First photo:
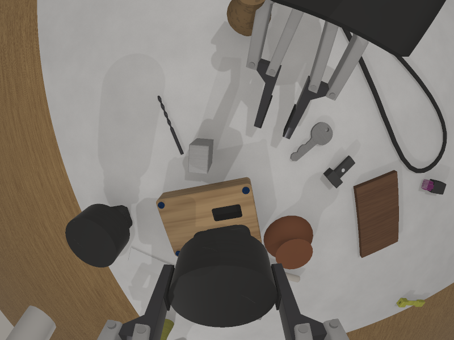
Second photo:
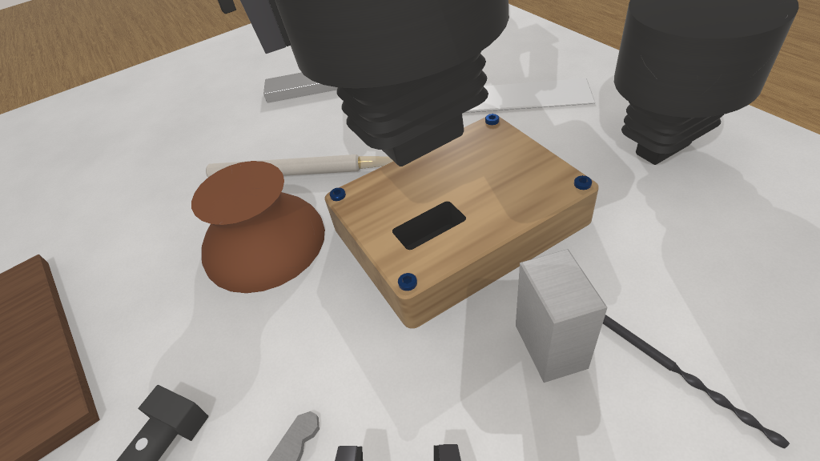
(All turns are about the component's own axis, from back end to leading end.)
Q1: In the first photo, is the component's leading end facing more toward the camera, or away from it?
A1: Away
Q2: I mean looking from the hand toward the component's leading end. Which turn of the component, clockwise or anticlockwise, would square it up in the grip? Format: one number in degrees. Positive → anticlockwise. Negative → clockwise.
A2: -11
